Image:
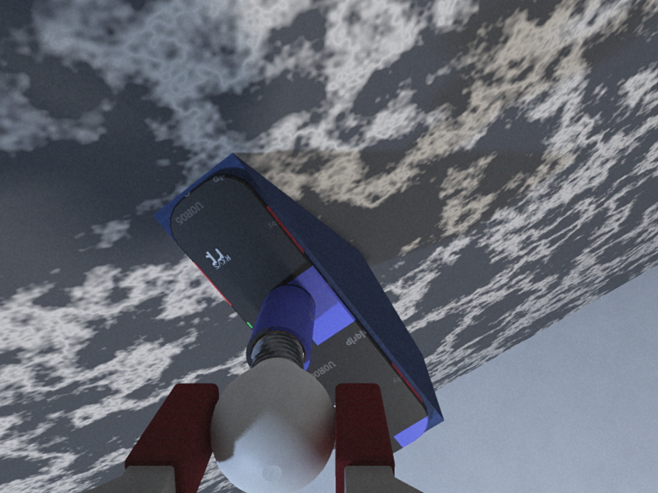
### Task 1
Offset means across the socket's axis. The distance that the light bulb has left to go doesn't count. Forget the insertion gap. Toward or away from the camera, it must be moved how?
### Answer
Away from the camera
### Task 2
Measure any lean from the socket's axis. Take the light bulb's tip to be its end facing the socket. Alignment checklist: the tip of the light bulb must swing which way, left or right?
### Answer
right
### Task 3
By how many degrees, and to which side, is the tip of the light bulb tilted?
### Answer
5° to the left
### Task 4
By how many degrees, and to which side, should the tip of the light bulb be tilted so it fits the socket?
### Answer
5° to the right
